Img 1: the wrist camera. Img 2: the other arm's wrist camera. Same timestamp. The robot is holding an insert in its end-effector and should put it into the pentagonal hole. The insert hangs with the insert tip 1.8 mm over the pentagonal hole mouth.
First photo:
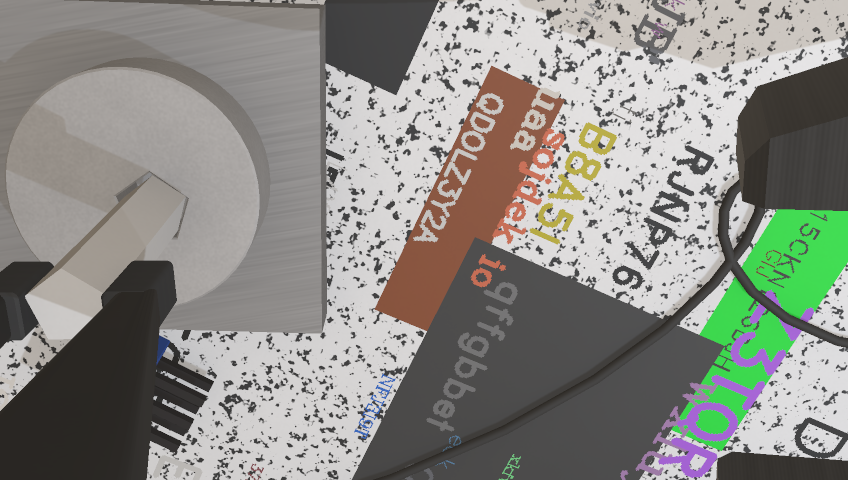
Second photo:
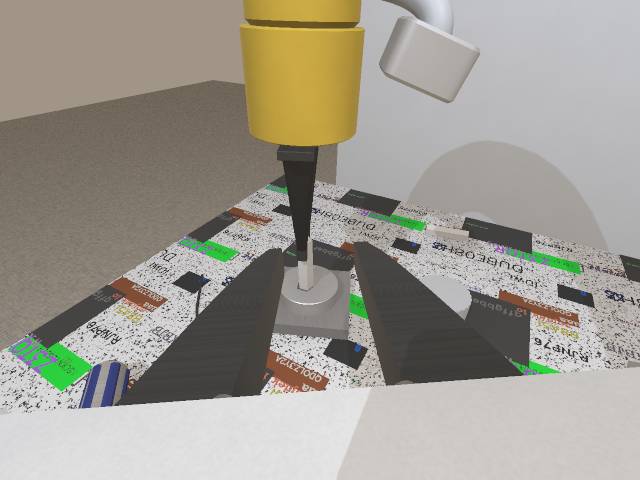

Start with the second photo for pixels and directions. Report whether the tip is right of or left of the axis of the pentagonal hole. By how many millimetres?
right, 1.0 mm

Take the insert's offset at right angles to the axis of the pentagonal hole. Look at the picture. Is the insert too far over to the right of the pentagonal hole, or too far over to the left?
right

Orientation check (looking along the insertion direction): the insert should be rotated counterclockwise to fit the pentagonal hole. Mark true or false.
False

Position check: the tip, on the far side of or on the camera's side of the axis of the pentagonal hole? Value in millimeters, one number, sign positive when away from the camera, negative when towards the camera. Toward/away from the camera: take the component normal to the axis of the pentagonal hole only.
-1.7

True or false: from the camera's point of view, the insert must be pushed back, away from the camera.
True

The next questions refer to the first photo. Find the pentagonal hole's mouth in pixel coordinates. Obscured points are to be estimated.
[152, 208]

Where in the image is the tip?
[156, 206]

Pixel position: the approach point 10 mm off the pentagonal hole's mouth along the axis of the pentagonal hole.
[138, 222]

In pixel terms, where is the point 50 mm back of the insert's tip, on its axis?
[72, 302]

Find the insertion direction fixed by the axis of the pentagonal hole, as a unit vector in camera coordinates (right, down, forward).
[0.00, -0.34, 0.94]

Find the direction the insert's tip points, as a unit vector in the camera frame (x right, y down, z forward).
[-0.01, -0.36, 0.93]

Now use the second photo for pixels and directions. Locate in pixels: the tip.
[306, 285]

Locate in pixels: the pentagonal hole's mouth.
[304, 285]

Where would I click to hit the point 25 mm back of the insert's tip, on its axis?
[305, 264]

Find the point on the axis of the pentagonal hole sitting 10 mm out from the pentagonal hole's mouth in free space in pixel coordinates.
[304, 277]

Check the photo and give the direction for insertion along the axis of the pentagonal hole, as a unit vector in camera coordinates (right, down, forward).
[-0.02, 0.83, 0.56]

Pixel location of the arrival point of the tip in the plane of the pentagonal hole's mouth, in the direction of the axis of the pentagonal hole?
[306, 286]

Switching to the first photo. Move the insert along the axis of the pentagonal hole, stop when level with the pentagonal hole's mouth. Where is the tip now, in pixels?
[158, 203]

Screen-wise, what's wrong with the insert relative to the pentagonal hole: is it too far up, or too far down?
It's too far up on the screen.

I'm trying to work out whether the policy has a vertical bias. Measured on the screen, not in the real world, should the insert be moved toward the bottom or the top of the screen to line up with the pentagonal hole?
Bottom
